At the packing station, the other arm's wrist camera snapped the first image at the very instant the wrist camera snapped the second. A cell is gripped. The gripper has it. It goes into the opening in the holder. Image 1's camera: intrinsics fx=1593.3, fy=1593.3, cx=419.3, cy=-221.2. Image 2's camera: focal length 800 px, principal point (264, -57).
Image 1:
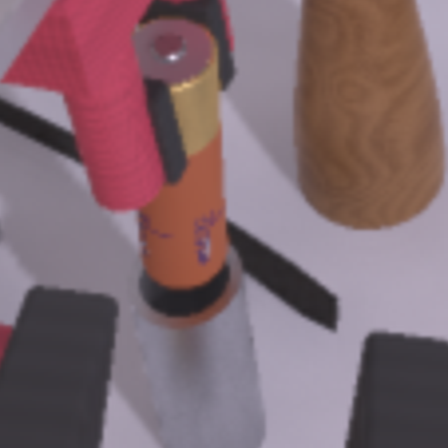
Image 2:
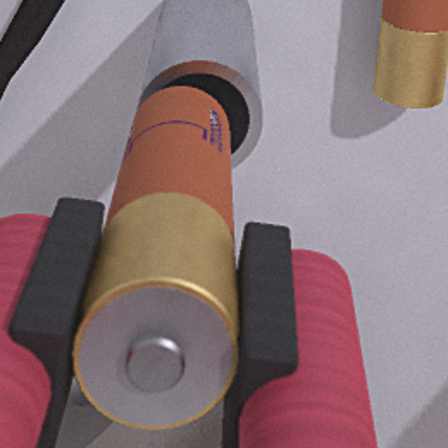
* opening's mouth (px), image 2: (199, 120)
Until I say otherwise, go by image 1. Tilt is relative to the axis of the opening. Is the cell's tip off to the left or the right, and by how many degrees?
The left, 4°
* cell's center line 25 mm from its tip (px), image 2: (171, 214)
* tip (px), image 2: (180, 132)
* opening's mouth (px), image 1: (184, 278)
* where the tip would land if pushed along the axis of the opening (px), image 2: (181, 121)
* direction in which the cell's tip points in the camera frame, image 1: [-0.05, 0.78, 0.63]
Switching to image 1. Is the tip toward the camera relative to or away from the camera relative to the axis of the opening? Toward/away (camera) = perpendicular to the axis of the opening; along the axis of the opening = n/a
away
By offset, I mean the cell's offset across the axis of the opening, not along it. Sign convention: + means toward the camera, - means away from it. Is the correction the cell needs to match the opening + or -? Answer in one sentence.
The correction is +.
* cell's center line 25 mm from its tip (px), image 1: (177, 157)
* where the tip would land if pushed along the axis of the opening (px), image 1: (187, 264)
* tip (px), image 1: (184, 251)
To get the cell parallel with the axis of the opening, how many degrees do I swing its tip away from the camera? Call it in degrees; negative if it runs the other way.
-2
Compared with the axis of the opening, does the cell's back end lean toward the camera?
yes
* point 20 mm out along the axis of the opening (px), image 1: (169, 202)
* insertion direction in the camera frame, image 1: [0.03, 0.79, 0.61]
